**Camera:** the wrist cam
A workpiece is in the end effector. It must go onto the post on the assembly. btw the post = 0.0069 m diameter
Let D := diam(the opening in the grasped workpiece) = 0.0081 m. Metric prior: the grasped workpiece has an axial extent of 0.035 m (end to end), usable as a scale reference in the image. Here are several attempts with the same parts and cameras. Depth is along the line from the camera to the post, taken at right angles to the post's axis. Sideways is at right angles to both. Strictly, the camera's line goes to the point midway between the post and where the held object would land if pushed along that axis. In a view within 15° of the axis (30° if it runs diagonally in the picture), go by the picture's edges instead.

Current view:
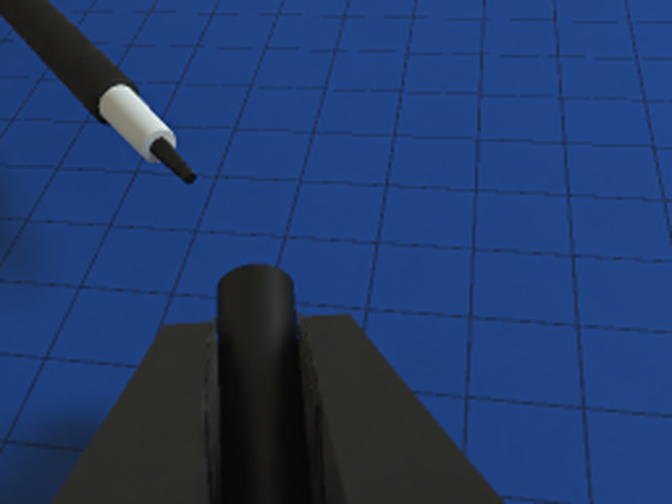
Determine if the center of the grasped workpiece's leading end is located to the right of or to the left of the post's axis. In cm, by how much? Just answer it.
0.4 cm left
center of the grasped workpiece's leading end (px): (255, 287)
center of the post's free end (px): (190, 178)
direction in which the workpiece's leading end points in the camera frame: [-0.05, -0.63, 0.77]

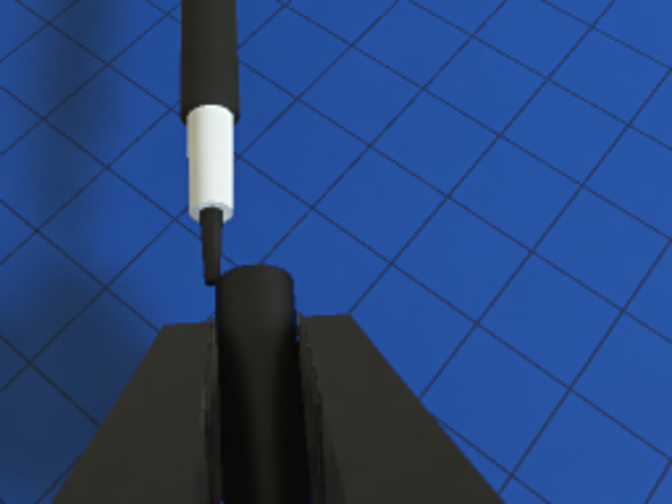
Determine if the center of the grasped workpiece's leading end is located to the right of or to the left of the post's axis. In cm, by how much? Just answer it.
0.6 cm right
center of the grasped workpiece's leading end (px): (253, 281)
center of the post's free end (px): (212, 283)
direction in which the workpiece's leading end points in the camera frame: [-0.06, -0.78, 0.63]

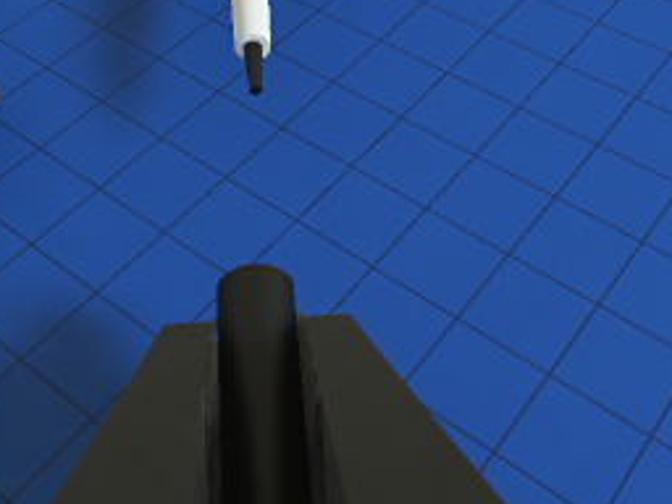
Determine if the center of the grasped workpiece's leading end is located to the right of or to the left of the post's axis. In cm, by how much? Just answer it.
0.2 cm left
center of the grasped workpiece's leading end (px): (255, 287)
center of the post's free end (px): (255, 90)
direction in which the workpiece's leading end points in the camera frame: [-0.05, -0.63, 0.77]

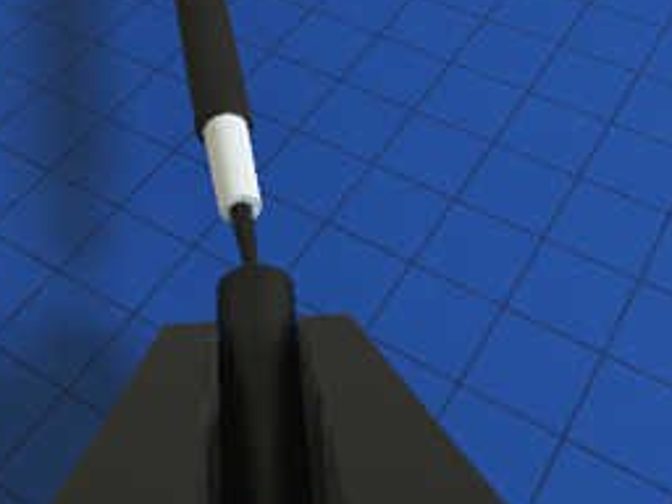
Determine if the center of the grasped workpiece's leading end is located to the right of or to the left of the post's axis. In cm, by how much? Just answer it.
0.0 cm
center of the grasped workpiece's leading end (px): (255, 287)
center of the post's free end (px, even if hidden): (252, 269)
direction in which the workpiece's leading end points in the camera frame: [-0.05, -0.63, 0.77]

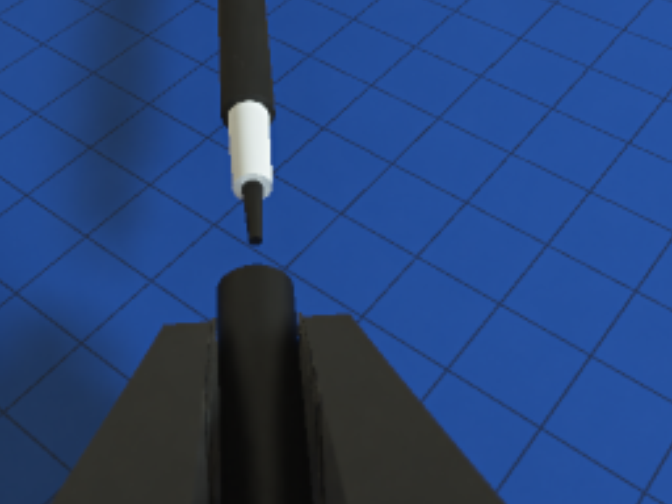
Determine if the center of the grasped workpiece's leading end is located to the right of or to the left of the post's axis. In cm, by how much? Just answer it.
0.0 cm
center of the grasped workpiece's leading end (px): (255, 288)
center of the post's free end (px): (255, 241)
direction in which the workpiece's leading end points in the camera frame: [-0.05, -0.60, 0.80]

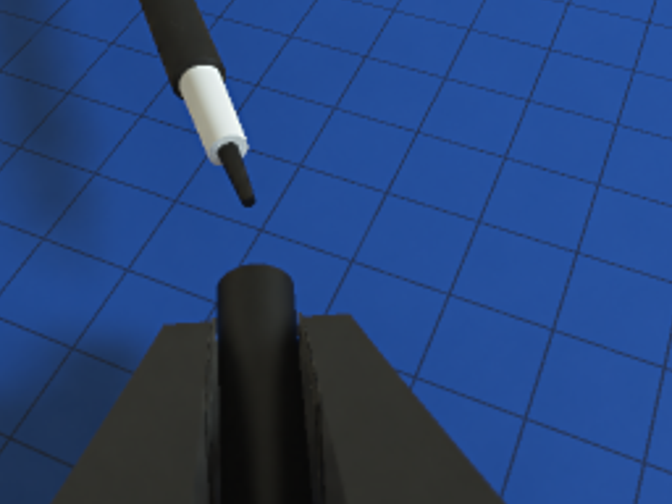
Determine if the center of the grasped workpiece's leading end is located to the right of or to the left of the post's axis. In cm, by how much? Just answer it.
0.4 cm left
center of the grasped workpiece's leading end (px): (255, 287)
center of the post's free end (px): (249, 202)
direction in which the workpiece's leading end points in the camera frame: [-0.05, -0.63, 0.77]

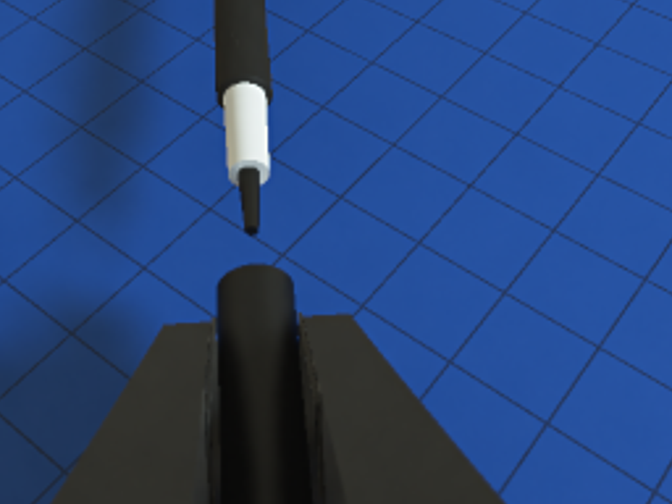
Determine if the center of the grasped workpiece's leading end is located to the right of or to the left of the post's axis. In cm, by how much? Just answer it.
0.0 cm
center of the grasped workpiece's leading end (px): (255, 287)
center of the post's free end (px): (251, 231)
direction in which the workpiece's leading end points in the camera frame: [-0.05, -0.63, 0.77]
